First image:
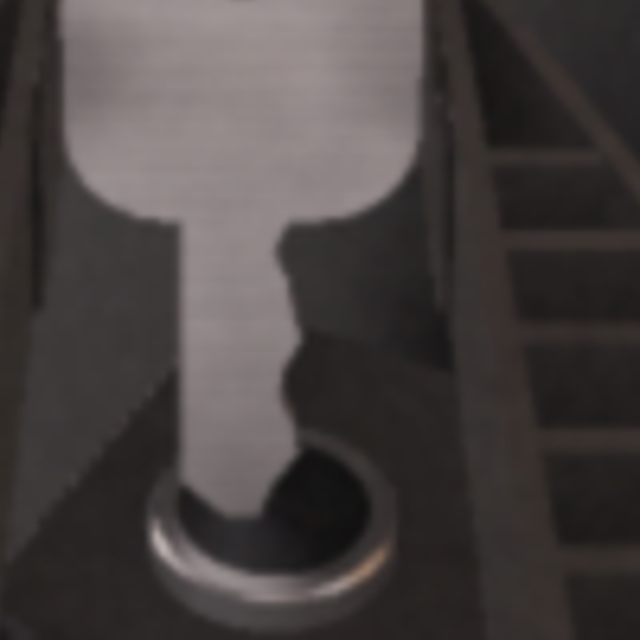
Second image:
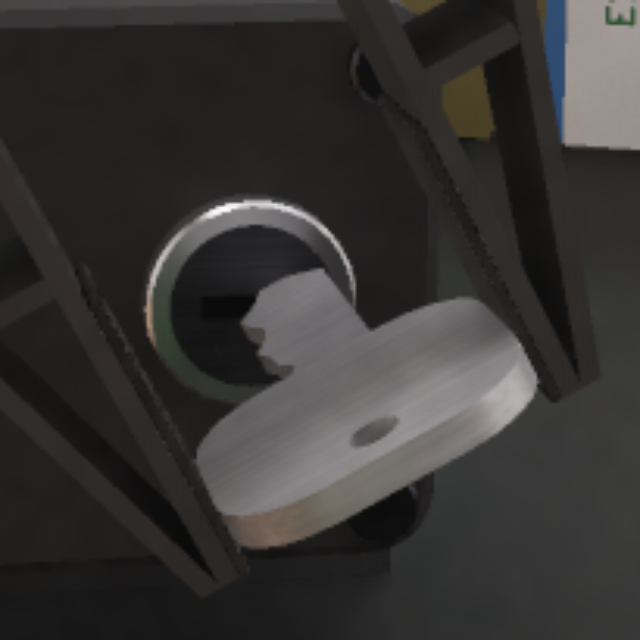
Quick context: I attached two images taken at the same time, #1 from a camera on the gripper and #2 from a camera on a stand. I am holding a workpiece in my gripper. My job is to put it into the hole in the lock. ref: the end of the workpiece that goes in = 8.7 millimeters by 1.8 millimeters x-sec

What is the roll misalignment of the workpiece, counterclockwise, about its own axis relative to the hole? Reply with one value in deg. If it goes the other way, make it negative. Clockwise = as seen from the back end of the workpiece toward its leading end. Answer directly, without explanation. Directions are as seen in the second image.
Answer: 28
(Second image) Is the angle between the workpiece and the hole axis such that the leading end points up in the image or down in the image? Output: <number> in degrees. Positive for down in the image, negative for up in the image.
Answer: 1
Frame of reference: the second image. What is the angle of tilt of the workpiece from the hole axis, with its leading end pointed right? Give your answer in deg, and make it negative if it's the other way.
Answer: 1
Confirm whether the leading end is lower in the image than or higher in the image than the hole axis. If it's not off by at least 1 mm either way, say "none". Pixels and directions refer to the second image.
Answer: higher
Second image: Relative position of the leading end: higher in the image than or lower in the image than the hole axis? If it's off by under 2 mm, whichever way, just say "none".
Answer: none
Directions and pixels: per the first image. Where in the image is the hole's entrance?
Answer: (273, 506)
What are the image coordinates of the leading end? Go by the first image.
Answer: (240, 505)
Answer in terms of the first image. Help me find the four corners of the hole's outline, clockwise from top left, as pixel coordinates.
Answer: (227, 478), (334, 517), (321, 535), (214, 495)
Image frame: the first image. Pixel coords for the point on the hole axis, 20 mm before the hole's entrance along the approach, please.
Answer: (274, 277)
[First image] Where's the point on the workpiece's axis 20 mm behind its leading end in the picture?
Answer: (241, 279)
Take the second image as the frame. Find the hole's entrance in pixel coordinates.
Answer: (252, 306)
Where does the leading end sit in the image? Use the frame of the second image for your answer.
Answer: (277, 292)
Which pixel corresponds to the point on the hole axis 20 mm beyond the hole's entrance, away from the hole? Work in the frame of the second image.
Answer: (293, 370)
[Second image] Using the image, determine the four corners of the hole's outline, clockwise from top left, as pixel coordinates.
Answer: (201, 296), (303, 292), (302, 315), (201, 320)
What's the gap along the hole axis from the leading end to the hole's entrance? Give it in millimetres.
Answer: 0.2 mm
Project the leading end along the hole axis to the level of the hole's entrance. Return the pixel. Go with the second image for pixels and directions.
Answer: (276, 292)
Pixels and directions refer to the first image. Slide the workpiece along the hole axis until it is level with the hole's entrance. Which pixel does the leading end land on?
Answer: (240, 507)
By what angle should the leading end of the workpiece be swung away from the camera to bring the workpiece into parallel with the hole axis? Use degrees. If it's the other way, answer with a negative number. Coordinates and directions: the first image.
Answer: -1
